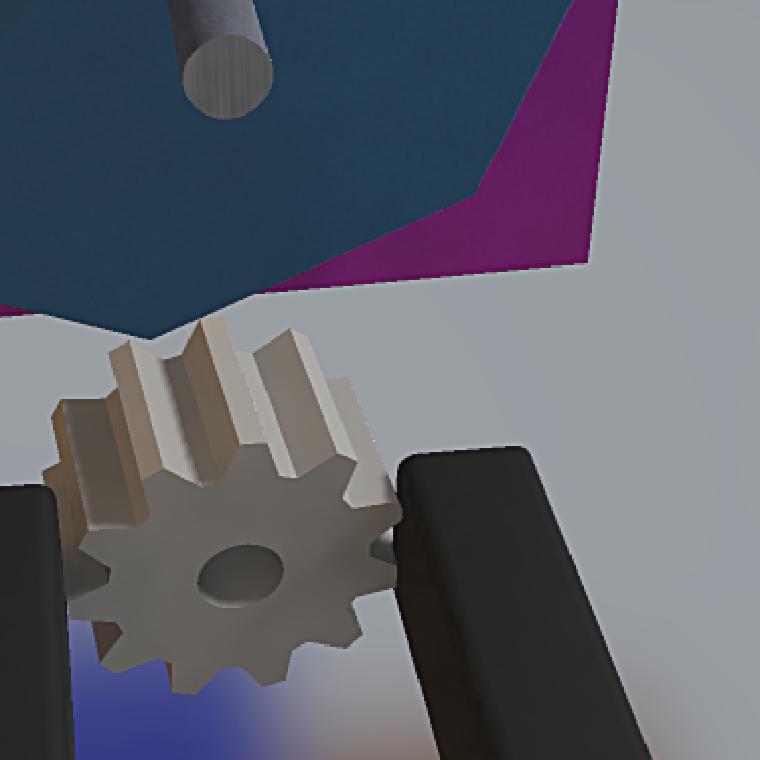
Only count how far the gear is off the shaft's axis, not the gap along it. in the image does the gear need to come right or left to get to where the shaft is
right
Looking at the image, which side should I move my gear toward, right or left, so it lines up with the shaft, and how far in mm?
Right, 8 mm
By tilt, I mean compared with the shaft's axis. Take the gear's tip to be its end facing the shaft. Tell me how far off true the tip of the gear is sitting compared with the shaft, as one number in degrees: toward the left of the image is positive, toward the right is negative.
4.9°
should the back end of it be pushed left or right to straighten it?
left
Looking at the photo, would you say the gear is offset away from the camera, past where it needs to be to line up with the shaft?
Yes
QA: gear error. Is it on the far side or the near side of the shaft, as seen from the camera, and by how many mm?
Far side, 34 mm
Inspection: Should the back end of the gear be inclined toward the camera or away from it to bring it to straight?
The back end should be inclined 4.0° toward the camera.
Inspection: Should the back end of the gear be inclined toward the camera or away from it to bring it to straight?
The back end should be inclined 4.0° toward the camera.
